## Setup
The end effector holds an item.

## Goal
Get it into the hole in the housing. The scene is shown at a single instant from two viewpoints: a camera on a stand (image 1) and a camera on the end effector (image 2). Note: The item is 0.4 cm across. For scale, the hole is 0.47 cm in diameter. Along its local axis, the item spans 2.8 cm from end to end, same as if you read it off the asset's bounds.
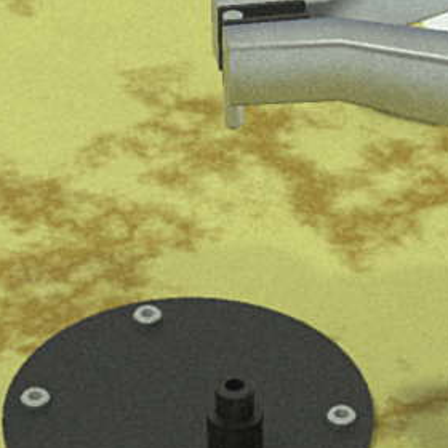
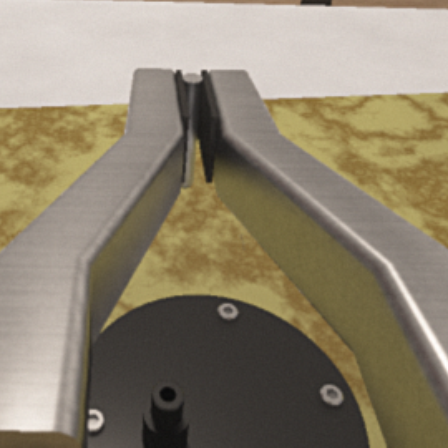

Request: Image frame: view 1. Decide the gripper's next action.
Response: It's lined up and straight, so push it straight in.
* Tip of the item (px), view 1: (233, 127)
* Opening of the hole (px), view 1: (234, 385)
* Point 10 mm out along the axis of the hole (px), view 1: (234, 351)
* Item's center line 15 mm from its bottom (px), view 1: (232, 68)
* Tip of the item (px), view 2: (184, 186)
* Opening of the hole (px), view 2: (167, 394)
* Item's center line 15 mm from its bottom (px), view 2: (188, 130)
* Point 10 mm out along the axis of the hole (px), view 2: (169, 369)
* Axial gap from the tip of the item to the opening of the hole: 71.0 mm
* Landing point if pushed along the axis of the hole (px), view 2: (168, 394)
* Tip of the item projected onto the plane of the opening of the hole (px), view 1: (234, 384)
